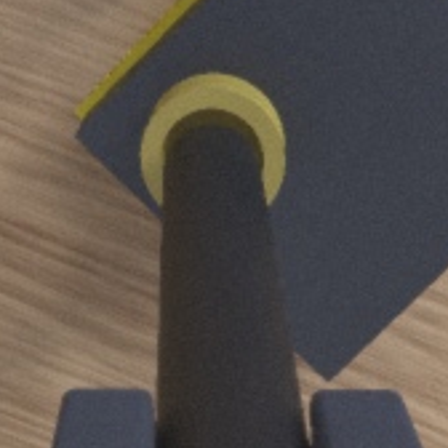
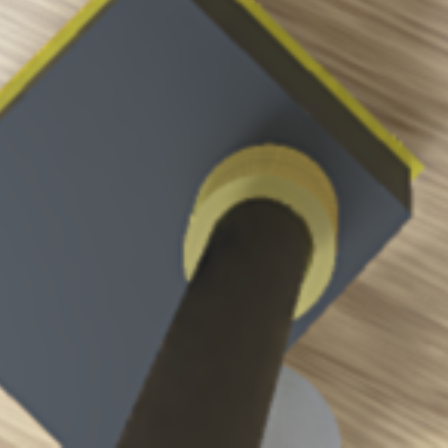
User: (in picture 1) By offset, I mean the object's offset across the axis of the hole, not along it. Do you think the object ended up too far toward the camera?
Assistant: No
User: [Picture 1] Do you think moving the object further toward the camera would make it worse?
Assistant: No
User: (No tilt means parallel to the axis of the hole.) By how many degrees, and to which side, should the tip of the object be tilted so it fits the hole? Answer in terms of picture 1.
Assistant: 4° to the right
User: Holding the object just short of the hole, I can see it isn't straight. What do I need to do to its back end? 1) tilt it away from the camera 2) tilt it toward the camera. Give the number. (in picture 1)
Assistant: 2
